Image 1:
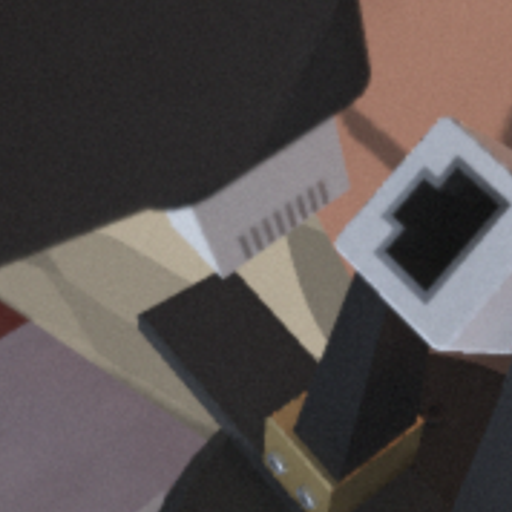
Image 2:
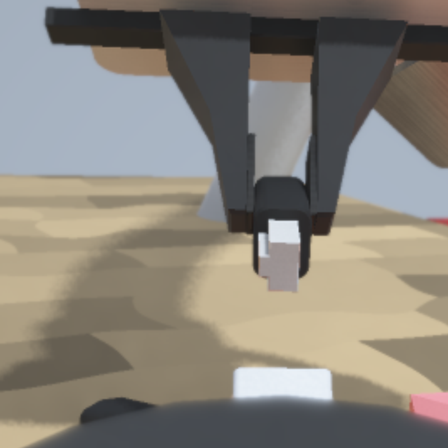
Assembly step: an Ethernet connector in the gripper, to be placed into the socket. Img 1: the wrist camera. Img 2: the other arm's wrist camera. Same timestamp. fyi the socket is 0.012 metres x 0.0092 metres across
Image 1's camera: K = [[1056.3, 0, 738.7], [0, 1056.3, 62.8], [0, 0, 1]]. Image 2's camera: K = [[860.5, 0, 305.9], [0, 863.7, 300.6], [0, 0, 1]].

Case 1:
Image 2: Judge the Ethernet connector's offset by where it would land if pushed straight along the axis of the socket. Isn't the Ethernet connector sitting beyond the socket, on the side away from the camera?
No
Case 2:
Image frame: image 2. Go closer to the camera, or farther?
Farther.
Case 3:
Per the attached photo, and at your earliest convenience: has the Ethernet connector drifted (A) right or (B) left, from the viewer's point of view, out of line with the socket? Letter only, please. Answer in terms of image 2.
A
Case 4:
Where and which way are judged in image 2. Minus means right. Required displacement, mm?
0.9 mm
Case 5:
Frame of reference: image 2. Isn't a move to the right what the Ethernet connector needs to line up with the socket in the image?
No
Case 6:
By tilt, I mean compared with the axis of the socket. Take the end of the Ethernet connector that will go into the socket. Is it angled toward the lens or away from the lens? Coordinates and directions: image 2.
Toward the lens
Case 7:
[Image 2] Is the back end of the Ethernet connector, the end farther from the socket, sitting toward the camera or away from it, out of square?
Away from it
